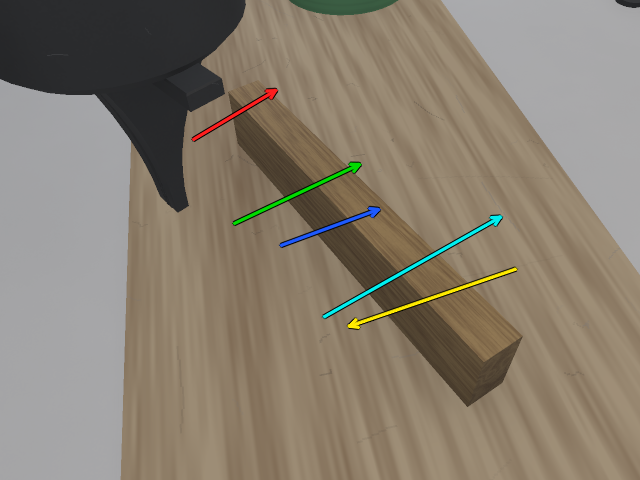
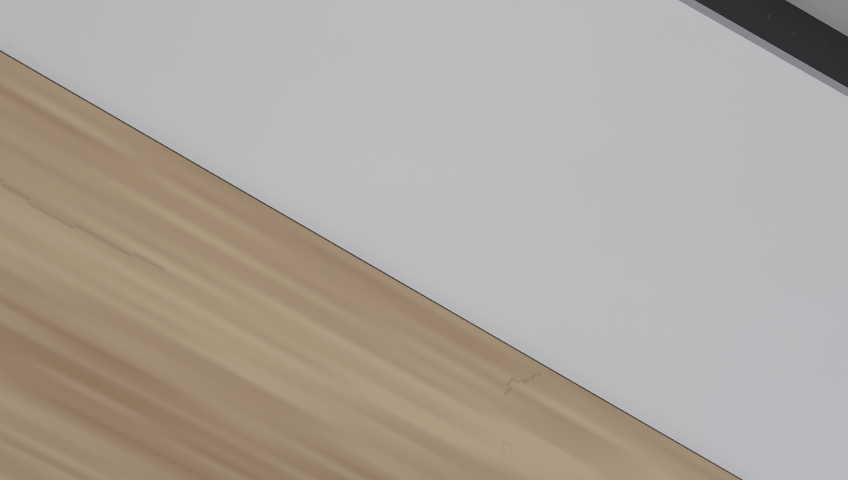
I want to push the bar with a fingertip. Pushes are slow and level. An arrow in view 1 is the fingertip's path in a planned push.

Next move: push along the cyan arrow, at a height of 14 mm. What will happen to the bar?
It slides, and turns counterclockwise by about 40° (seen from above).
